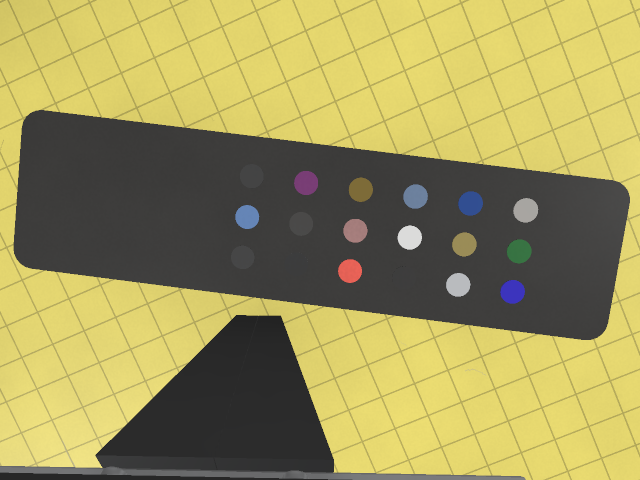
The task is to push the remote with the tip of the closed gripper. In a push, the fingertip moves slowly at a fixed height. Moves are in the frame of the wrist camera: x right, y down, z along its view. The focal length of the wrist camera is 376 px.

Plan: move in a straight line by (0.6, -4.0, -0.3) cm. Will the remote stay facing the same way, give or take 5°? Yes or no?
No
